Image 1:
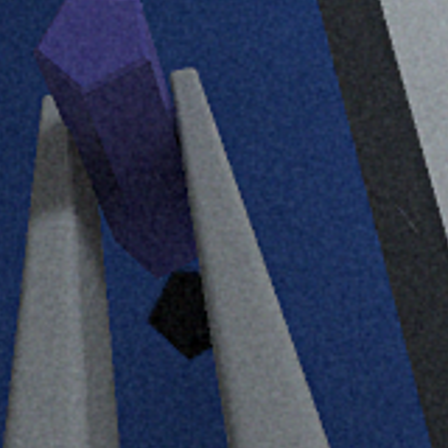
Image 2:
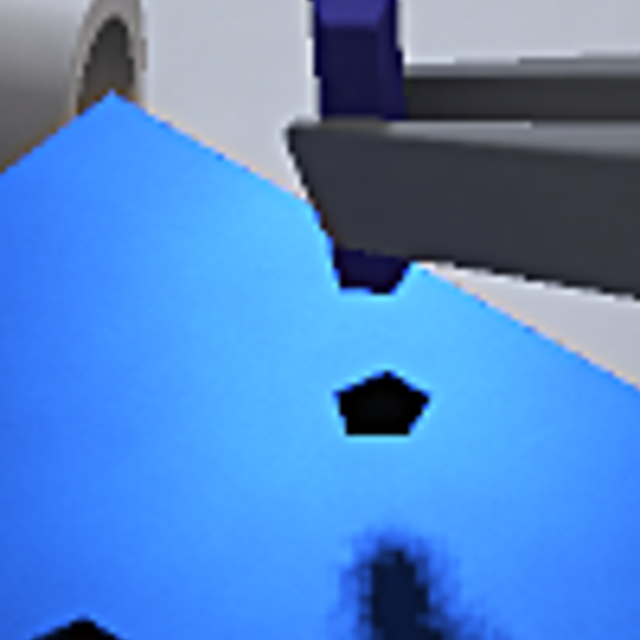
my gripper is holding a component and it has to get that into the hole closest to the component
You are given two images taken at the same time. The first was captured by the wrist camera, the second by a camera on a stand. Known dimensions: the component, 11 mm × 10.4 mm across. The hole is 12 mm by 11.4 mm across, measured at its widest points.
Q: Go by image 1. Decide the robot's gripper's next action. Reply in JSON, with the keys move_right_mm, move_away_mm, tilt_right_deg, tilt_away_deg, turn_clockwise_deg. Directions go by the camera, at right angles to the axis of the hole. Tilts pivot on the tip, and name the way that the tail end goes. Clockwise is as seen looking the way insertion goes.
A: {"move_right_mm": 0.0, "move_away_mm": 0.0, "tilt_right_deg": 0, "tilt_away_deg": 0, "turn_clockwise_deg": 0}
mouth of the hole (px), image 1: [195, 309]
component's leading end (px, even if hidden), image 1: [165, 232]
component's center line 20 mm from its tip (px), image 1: [136, 152]
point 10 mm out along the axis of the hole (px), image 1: [183, 279]
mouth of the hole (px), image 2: [381, 405]
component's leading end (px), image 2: [371, 270]
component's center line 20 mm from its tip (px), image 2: [362, 149]
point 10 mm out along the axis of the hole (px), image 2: [377, 349]
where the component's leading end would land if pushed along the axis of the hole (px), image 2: [381, 405]
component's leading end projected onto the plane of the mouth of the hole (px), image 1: [195, 309]
